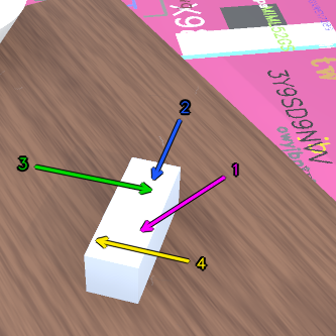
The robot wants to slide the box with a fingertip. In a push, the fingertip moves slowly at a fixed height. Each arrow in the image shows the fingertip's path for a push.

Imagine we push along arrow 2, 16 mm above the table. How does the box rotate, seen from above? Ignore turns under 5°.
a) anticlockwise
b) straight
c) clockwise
b
